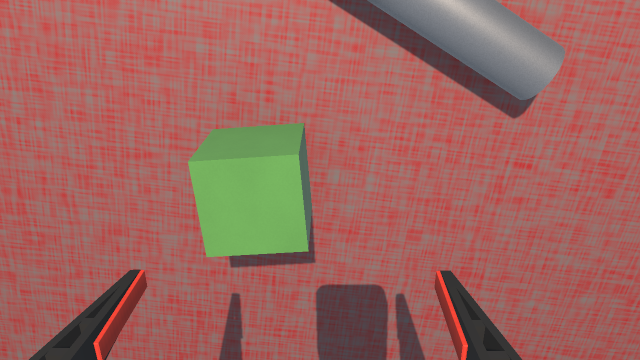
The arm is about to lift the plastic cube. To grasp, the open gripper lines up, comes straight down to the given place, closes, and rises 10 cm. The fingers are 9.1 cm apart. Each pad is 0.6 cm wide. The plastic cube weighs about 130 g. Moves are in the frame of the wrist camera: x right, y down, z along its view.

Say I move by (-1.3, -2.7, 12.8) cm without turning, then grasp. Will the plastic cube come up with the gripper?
Yes

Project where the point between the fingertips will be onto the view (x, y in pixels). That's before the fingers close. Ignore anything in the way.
(280, 187)

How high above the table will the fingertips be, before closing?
0.9 cm

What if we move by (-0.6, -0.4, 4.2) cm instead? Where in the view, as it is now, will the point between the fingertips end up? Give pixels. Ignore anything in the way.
(282, 247)

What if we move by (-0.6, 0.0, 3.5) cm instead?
(281, 260)

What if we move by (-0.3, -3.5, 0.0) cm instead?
(281, 165)
